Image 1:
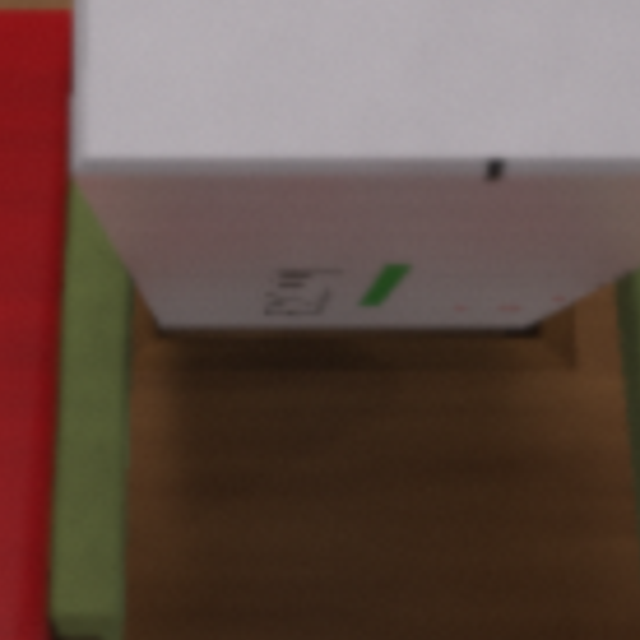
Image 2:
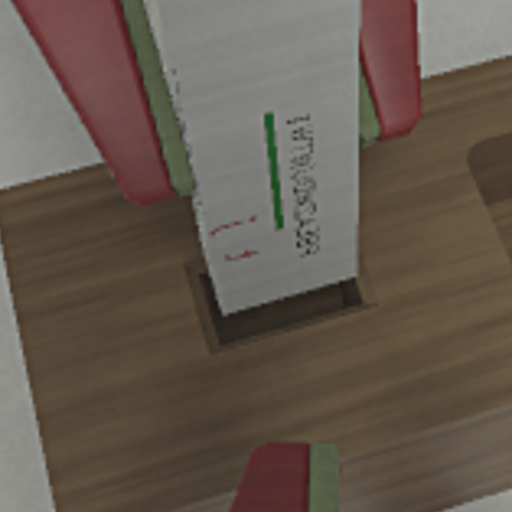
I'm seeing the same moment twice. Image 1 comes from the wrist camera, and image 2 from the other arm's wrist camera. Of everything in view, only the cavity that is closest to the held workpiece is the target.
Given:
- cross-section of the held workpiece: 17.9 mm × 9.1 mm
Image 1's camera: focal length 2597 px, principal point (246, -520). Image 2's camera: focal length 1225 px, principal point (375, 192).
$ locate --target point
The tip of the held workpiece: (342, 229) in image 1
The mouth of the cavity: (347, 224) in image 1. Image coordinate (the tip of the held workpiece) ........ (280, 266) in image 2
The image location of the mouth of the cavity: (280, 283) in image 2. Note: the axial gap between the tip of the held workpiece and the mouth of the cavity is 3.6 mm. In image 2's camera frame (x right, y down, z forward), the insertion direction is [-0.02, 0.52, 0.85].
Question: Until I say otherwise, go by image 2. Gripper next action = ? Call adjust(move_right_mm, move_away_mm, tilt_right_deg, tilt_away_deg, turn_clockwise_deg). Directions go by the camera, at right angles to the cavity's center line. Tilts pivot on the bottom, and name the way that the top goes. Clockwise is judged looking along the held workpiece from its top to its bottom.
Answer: adjust(-0.3, -0.6, 0, 0, 0)
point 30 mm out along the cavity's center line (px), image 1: (374, 157)
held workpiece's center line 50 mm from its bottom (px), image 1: (396, 92)
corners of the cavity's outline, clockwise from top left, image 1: (156, 116), (535, 116), (543, 337), (153, 337)
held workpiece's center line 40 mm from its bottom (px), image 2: (261, 81)
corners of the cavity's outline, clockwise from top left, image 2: (197, 269), (338, 229), (364, 298), (218, 340)
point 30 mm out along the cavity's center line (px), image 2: (267, 159)
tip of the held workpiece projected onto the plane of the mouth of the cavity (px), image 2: (282, 279)
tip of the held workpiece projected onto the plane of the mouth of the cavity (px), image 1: (339, 236)
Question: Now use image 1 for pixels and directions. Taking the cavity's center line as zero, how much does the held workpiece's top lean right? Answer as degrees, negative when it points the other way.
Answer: 0
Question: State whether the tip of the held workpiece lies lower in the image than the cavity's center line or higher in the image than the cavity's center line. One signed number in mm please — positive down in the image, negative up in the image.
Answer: 0.5
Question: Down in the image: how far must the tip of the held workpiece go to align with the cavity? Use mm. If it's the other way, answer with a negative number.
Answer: -0.5
